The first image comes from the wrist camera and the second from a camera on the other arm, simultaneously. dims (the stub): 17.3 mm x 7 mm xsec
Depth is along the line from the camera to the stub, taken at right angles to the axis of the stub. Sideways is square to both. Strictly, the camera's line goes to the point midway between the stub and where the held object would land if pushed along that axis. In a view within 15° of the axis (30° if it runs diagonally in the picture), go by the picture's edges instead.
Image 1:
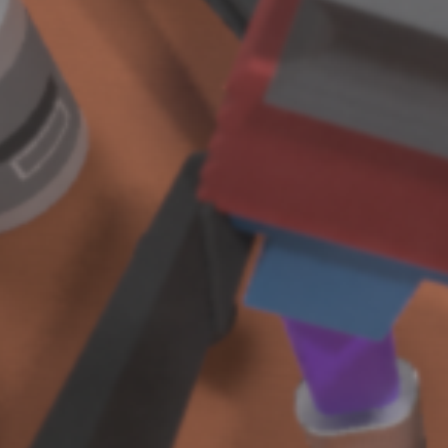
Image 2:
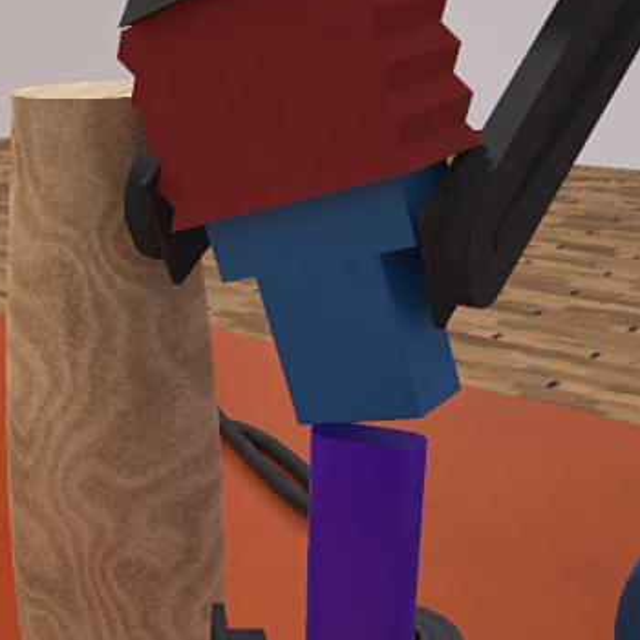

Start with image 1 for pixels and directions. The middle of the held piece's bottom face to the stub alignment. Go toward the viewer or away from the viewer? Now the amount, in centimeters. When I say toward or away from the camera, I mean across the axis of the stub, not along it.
0.14 cm away

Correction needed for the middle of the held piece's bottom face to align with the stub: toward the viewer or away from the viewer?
away

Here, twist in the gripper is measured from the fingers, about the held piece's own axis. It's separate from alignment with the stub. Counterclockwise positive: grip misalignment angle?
-7.6°

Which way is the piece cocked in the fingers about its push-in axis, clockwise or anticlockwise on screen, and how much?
clockwise, 7.6°

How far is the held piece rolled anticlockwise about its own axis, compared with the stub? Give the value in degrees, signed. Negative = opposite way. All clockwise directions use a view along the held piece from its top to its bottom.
-16.5

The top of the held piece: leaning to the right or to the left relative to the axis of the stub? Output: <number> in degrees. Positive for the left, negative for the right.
-17.6

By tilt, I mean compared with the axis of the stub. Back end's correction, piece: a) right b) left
b
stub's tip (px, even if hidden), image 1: (330, 287)
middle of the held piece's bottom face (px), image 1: (322, 288)
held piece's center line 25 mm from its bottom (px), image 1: (361, 215)
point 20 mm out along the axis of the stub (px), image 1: (315, 232)
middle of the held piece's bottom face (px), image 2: (377, 408)
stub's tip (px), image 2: (368, 434)
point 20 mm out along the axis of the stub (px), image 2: (374, 303)
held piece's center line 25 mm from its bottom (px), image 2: (332, 243)
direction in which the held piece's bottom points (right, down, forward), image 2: [0.30, 0.93, 0.22]
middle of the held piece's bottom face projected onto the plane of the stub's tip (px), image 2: (376, 431)
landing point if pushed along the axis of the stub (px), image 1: (325, 297)

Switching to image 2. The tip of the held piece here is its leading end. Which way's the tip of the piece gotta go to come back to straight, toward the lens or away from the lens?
Away

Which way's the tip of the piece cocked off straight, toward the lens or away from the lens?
Toward
